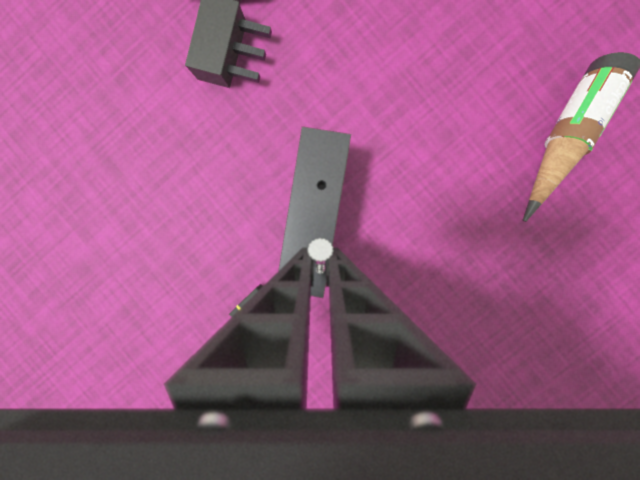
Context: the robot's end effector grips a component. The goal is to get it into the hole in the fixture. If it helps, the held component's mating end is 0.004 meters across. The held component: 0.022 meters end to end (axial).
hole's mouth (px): (321, 185)
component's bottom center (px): (320, 269)
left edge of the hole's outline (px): (316, 185)
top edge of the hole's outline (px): (321, 180)
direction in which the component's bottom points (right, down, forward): [0.00, 0.46, 0.89]
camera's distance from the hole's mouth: 12.5 cm

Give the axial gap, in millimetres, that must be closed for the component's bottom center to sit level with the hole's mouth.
Can't tell exactly from nearly end-on: probably 0 to 8 mm. A side view would settle it.
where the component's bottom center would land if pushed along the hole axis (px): (320, 269)

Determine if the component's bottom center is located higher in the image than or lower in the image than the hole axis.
lower

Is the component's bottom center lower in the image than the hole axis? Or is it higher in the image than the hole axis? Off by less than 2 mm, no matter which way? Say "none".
lower

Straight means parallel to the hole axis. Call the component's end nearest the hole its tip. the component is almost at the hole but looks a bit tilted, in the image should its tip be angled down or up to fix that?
its tip should be angled up.
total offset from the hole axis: 39.1 mm
